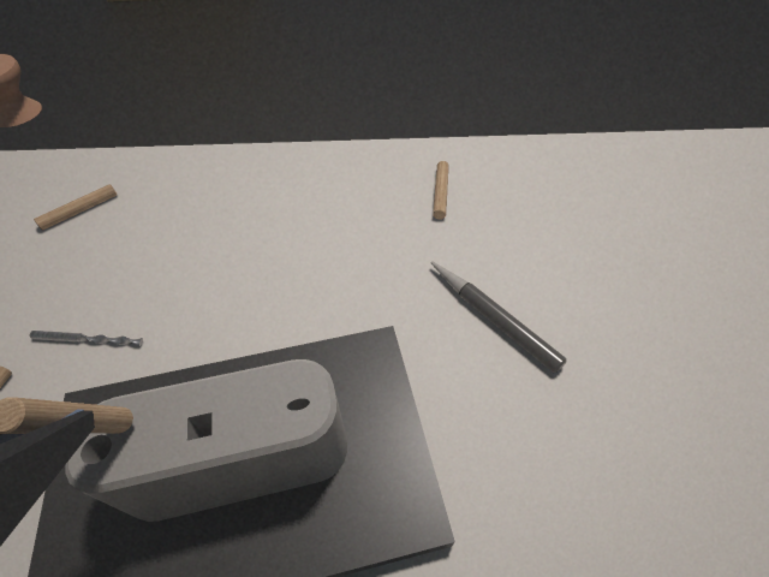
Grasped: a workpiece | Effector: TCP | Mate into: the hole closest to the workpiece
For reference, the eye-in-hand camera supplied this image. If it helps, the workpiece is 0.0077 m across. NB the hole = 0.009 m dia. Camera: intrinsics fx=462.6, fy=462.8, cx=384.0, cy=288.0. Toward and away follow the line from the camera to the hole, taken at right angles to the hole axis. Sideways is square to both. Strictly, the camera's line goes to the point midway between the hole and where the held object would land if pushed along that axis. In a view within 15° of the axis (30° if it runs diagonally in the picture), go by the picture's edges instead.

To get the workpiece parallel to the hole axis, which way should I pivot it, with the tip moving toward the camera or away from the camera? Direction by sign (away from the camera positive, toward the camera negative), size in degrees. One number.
-11
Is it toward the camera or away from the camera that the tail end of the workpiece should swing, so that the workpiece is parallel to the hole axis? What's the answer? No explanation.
Away
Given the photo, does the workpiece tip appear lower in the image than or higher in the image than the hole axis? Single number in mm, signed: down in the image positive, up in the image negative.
-10
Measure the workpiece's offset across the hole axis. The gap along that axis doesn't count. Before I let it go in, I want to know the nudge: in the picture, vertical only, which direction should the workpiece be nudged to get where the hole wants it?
Down
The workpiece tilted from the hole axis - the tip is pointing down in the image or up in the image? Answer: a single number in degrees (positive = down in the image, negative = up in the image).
-17
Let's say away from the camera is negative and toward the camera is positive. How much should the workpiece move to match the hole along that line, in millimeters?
-2 mm
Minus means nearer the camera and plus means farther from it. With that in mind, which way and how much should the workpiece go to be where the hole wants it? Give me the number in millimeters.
+2 mm
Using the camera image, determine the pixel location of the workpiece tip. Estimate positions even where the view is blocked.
(121, 420)
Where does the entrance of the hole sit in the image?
(96, 449)
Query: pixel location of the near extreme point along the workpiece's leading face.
(130, 425)
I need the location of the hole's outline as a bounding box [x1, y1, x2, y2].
[80, 434, 111, 464]
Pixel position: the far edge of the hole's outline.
(86, 442)
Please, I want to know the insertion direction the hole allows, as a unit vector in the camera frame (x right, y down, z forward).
[0.02, 0.60, 0.80]
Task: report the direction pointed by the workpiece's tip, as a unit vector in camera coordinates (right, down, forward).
[0.00, 0.29, 0.96]
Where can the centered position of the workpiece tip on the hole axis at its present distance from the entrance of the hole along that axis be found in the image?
(89, 445)
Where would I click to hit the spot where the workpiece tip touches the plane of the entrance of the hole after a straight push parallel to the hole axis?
(127, 424)
